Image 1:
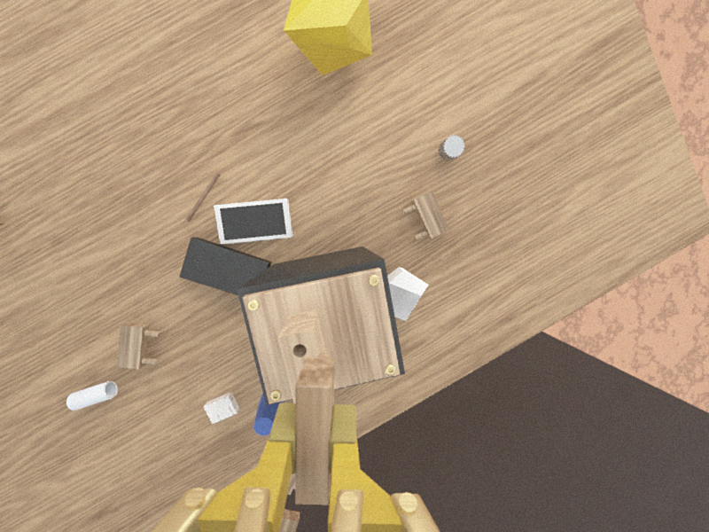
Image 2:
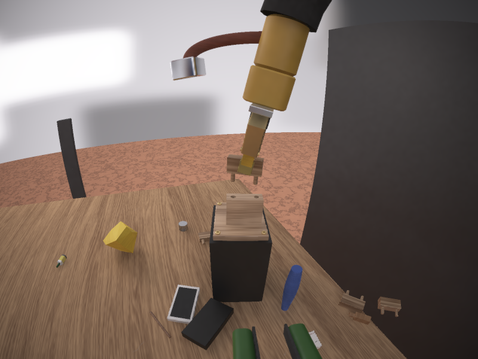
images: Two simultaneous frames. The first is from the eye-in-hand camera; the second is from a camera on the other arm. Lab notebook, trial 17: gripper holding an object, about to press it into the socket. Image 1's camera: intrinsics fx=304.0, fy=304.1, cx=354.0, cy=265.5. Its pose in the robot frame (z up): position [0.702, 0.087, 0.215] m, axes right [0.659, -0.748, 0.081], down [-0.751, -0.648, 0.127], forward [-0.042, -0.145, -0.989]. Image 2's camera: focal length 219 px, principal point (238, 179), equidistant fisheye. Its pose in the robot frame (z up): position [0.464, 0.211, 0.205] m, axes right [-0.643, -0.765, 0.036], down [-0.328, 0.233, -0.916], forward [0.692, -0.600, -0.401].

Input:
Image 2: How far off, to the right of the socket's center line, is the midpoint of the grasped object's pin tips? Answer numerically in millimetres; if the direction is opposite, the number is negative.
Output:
-2.0
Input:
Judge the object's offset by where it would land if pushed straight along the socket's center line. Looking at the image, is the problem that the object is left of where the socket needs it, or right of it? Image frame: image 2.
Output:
It's left of it.
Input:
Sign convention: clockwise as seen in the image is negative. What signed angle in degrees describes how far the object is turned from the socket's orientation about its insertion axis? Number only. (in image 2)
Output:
-12.6
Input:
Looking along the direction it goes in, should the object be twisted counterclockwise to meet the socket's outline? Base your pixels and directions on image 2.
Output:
Yes.
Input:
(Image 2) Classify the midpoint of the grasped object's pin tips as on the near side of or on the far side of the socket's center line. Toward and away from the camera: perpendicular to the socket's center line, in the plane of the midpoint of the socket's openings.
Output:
far side
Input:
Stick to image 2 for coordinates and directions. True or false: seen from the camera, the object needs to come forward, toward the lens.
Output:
True
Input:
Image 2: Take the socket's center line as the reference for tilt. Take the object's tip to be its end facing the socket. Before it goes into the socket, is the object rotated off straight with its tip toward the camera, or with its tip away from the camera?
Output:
It's rotated with its tip away from the camera.
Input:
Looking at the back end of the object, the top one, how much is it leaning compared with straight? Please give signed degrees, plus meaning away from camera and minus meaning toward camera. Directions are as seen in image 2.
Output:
-4.6°
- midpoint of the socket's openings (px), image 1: (306, 378)
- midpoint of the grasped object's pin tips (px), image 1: (323, 389)
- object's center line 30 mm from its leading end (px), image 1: (314, 439)
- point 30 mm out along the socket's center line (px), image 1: (300, 417)
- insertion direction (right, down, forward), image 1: [-0.08, -0.13, 0.99]
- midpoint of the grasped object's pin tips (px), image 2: (243, 182)
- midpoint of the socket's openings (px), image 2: (244, 196)
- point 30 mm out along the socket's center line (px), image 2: (245, 174)
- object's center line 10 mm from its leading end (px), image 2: (244, 175)
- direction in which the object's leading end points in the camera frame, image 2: [-0.05, 0.88, 0.47]
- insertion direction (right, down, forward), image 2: [-0.04, 0.92, 0.40]
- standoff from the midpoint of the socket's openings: 15.4 mm
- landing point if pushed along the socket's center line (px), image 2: (243, 193)
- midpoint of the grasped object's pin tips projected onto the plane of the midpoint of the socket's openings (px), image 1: (323, 372)
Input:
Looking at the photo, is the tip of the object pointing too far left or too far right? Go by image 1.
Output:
It's pointing too far right.
